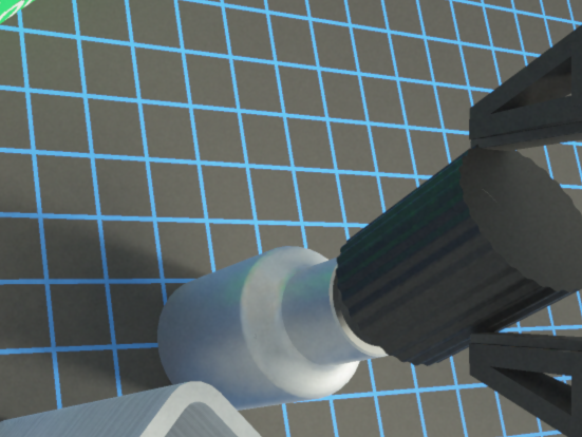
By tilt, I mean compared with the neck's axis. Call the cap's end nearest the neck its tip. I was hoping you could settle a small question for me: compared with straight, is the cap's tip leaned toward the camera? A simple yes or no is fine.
Yes

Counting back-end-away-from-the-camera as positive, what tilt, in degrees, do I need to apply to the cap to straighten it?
-3 degrees

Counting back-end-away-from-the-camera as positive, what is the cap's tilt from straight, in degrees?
3 degrees

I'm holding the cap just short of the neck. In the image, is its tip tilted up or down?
Down

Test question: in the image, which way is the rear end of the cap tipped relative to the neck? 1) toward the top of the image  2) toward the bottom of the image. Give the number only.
1

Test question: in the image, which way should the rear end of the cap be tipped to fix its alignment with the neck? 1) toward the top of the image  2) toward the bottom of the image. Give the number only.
2
